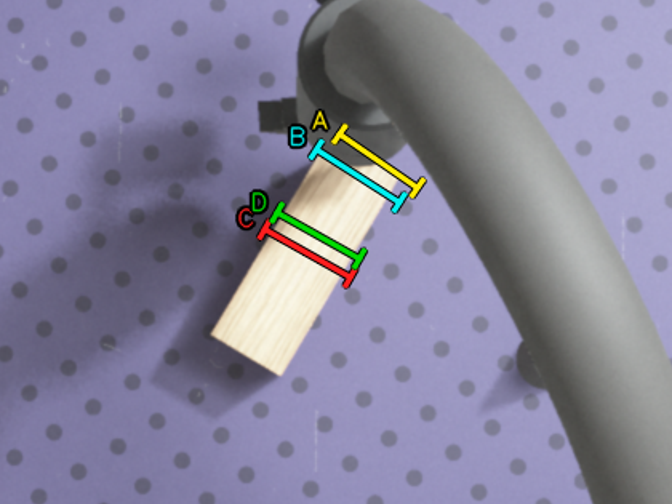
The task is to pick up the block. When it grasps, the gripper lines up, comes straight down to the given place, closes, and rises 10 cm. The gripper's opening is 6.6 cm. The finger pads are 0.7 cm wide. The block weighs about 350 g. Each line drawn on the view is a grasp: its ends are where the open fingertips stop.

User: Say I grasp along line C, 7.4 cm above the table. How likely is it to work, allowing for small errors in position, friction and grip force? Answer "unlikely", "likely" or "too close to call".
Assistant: unlikely
